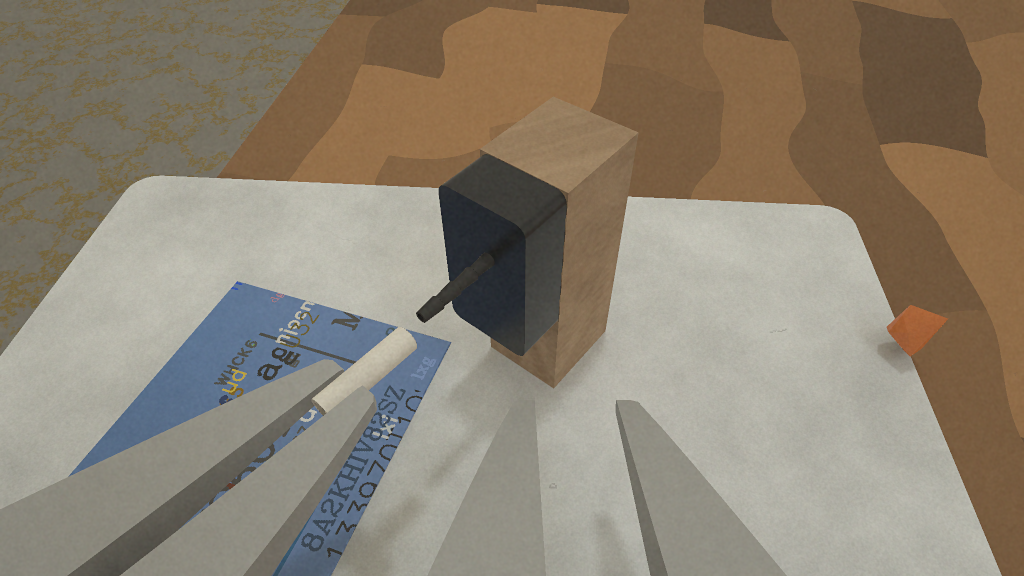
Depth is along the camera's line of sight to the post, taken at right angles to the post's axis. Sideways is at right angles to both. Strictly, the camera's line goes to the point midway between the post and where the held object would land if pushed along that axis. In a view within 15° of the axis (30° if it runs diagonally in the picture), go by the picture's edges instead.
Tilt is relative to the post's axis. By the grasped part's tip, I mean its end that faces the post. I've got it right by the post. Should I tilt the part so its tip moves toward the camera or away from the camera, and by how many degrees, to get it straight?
Tip away from the camera, 2.1°
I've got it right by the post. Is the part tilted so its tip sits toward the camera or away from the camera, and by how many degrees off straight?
Tip toward the camera, 2.1°
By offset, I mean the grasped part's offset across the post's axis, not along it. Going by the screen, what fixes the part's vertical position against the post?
Bring it higher
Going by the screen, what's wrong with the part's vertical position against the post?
It's low
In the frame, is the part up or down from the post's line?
It's down from the line in the frame.
